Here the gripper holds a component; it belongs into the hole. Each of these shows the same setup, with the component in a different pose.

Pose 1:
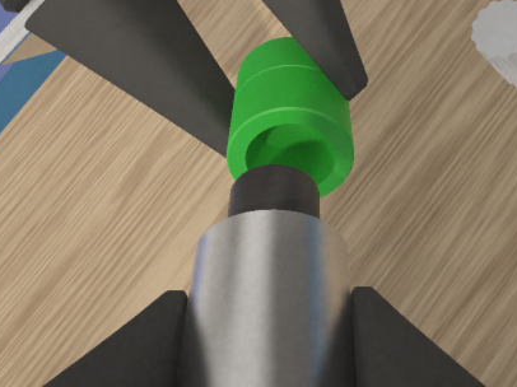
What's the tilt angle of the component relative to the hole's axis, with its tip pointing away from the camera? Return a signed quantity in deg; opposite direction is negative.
-7

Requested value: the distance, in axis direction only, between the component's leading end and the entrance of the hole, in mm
12 mm

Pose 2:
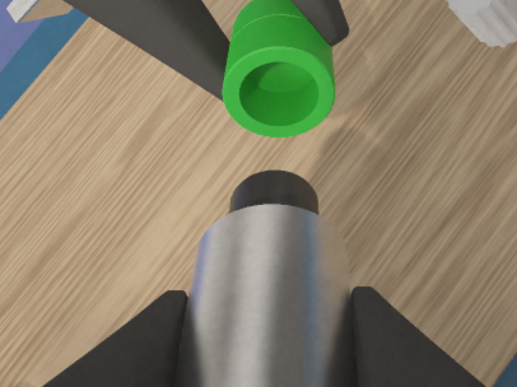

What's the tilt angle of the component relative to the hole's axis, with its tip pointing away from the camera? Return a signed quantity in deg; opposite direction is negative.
0

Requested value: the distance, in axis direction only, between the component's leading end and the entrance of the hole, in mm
29 mm

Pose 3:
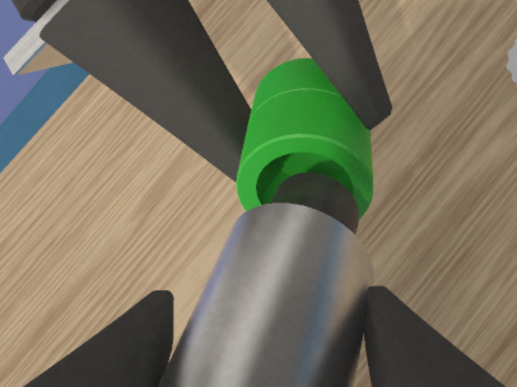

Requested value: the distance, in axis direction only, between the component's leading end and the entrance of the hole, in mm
3 mm

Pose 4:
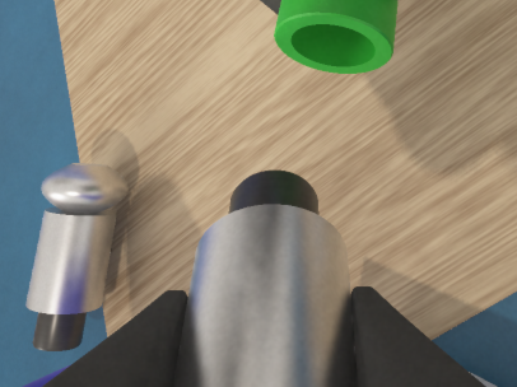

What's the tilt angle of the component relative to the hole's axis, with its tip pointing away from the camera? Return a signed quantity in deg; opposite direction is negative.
28

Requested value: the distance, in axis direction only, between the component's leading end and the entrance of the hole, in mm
31 mm

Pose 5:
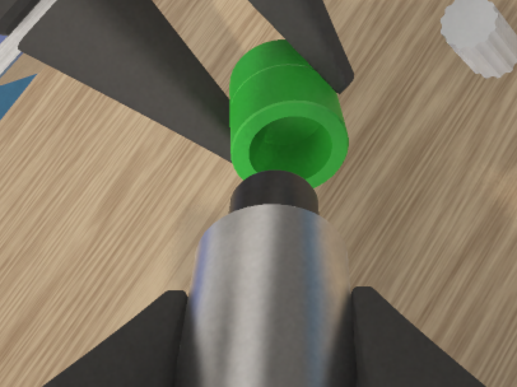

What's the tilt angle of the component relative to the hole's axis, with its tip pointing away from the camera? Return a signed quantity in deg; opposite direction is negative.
-1

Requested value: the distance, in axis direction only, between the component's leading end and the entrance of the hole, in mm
19 mm

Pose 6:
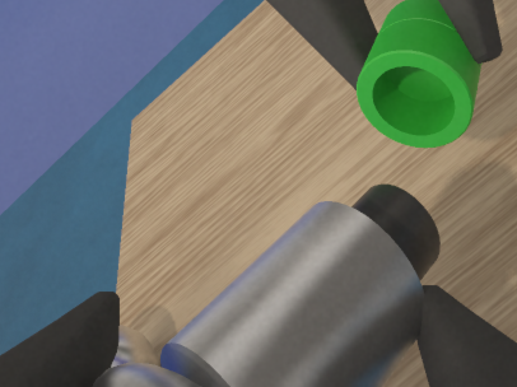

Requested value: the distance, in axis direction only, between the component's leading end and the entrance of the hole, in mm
28 mm

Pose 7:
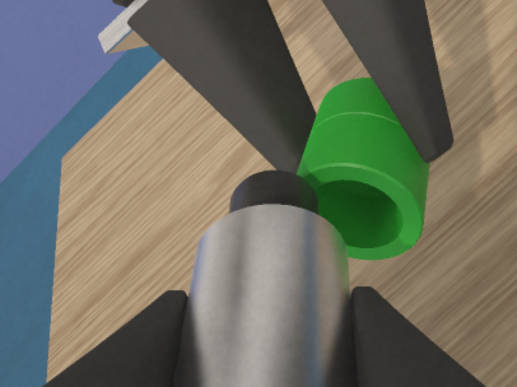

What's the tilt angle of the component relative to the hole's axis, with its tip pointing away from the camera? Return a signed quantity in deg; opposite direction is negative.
6

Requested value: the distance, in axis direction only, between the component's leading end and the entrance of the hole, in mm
4 mm

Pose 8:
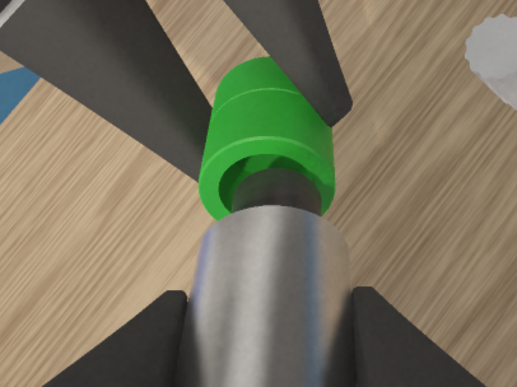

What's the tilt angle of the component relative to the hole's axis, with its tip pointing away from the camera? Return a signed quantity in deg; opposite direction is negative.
-1

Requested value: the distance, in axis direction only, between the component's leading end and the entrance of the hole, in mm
3 mm
